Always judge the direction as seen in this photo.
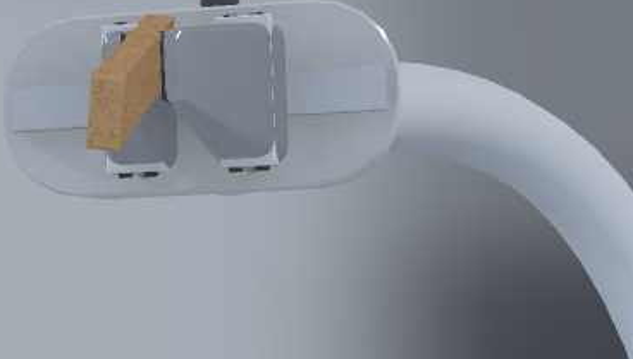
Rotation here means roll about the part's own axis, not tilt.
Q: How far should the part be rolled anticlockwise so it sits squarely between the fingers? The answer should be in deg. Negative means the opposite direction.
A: +9
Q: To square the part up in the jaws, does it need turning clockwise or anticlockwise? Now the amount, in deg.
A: Anticlockwise, 9 degrees
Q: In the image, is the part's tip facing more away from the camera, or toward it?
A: Toward
